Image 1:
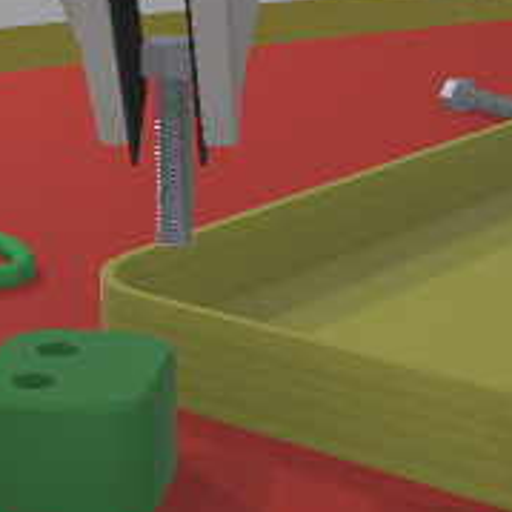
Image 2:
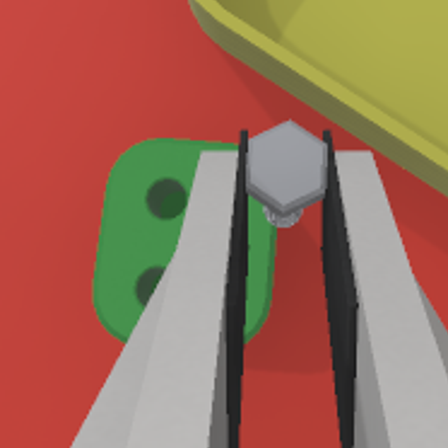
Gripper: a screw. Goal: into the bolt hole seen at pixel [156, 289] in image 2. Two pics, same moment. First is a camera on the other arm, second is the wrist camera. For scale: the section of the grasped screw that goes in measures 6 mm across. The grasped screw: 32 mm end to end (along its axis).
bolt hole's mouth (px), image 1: (34, 380)
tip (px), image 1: (174, 242)
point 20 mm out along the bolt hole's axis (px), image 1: (29, 259)
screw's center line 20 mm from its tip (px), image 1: (173, 116)
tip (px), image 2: (283, 208)
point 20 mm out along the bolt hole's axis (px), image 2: (138, 287)
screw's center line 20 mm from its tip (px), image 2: (285, 183)
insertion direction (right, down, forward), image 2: [-0.01, 0.31, 0.95]
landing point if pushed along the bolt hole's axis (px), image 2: (281, 220)
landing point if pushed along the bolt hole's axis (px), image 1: (175, 359)

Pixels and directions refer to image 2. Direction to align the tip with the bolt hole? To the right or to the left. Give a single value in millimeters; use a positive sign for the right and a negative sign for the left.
-21.1

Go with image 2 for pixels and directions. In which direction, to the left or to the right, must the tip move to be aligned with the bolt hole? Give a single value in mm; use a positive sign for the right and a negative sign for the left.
-21.1

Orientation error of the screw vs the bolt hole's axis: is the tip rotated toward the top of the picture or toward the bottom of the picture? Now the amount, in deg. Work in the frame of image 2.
3.3° down

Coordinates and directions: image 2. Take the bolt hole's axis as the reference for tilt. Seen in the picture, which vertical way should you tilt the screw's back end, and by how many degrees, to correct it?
Down, 3.3°

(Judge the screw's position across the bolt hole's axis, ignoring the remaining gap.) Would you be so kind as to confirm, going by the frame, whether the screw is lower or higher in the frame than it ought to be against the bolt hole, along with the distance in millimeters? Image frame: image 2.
Higher, 11.3 mm

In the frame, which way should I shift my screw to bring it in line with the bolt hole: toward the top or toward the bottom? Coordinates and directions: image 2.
bottom

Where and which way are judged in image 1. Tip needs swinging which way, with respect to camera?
Away from the camera.

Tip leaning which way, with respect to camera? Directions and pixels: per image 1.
Toward the camera.
